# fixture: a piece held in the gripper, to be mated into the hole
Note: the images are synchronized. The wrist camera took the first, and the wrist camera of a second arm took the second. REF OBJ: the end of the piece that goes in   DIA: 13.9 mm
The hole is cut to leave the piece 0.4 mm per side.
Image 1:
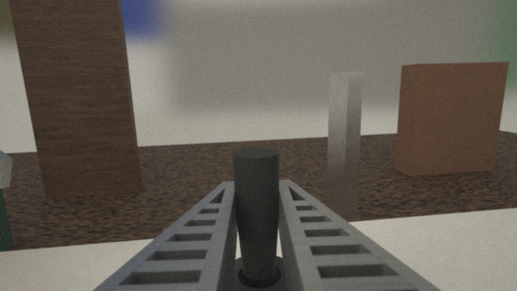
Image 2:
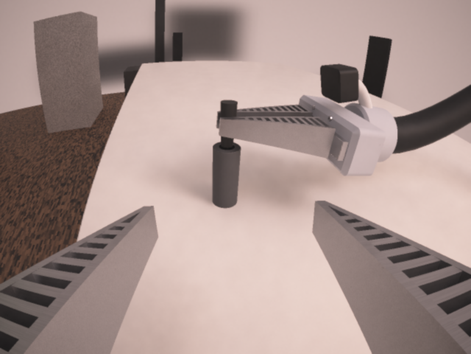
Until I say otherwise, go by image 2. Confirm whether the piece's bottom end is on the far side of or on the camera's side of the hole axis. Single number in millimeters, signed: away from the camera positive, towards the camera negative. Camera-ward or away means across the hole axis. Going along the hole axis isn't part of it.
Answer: 0.0
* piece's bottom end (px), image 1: (259, 270)
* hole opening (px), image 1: (259, 274)
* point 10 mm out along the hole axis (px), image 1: (258, 247)
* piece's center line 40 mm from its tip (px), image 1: (255, 155)
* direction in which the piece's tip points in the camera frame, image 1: [0.03, 0.98, 0.21]
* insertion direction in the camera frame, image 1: [0.03, 0.98, 0.21]
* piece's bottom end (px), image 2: (227, 145)
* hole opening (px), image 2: (226, 146)
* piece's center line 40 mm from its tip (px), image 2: (229, 102)
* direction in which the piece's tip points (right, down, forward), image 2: [-0.06, 0.86, 0.51]
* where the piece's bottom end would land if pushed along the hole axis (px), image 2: (226, 146)
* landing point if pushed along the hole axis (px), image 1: (259, 274)
